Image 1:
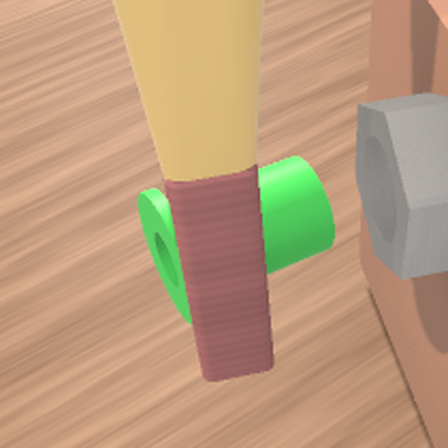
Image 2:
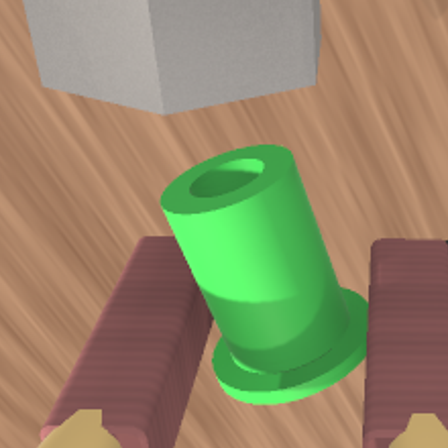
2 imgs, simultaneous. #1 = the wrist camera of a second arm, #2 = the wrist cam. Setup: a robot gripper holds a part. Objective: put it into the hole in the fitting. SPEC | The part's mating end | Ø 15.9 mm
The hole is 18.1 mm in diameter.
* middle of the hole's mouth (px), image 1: (379, 190)
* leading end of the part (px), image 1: (309, 203)
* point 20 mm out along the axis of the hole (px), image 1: (261, 211)
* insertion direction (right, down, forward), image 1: [0.97, -0.19, 0.12]
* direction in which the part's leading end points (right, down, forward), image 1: [0.88, -0.38, 0.29]
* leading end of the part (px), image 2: (226, 177)
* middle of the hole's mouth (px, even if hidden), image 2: (192, 60)
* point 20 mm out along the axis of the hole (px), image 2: (212, 224)
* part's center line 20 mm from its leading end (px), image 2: (284, 317)
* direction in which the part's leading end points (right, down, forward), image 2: [-0.27, -0.81, -0.53]
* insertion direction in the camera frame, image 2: [0.00, -0.83, -0.55]
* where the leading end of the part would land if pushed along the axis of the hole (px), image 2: (214, 67)
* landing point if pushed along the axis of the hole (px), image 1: (385, 189)

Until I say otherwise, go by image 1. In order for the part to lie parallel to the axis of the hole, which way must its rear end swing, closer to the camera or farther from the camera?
farther

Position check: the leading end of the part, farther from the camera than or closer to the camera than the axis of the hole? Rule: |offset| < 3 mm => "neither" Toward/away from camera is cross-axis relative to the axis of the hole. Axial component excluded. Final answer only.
closer

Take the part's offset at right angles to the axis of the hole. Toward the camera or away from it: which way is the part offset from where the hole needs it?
Toward
